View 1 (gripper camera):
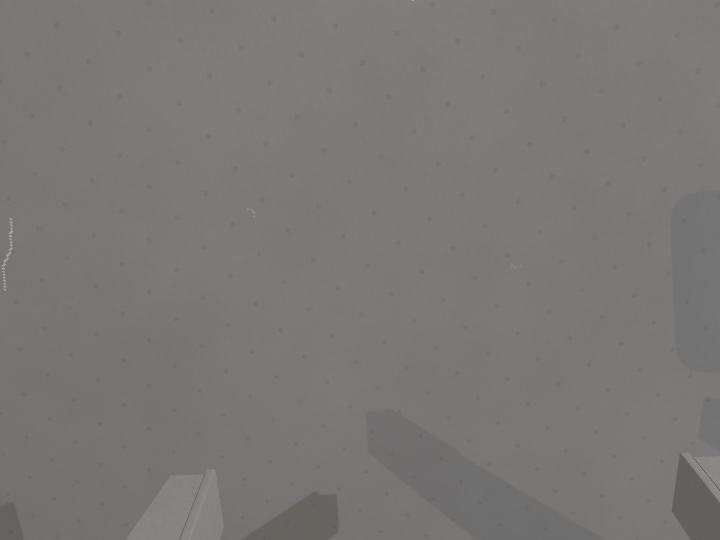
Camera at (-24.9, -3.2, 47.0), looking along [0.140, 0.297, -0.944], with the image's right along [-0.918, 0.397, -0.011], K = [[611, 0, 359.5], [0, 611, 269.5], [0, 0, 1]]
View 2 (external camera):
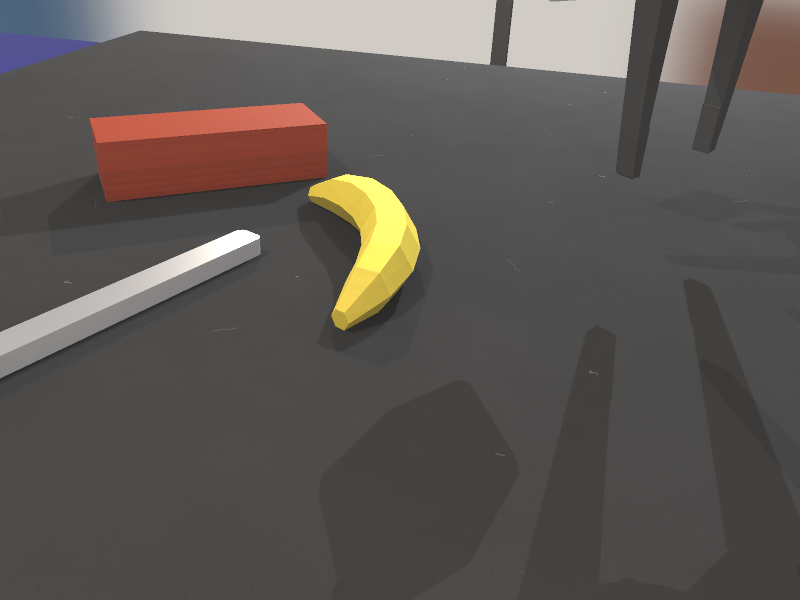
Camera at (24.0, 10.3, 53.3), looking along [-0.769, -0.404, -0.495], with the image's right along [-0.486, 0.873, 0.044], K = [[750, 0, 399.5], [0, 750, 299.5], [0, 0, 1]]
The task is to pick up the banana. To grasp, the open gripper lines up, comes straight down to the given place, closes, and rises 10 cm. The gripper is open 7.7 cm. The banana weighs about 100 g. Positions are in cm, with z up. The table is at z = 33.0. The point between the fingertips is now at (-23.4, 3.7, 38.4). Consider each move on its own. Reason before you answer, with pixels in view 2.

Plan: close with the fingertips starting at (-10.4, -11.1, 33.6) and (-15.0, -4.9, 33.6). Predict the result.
Open fingertips: (353, 249) and (478, 247)
Their height above the table: 0.6 cm
Way in: clear.
The fingers overlap it by 2.3 cm from their tips.
Width at the pads: 3.4 cm
Once gripped, the pads press on it about 5° from head-on.
Weight: about 100 g
Center of mass: (373, 231), 1.3 cm horizontally from the middle of where it's gripped
The pads can hold that.
Answer: It's held firmly, and lifts cleanly.

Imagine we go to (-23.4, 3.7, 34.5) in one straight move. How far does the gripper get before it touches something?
Path of the gripper's tip: (667, 162) to (653, 221)
Height above the table: 5.4 cm to 1.5 cm
Nothing is in the way.
Answer: All the way

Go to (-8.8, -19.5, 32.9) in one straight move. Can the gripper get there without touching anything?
Path of the gripper's tip: (667, 162) to (225, 236)
Height above the table: 5.4 cm to -0.1 cm
After 12.9 cm, a finger hits the banana at (403, 209).
Answer: No
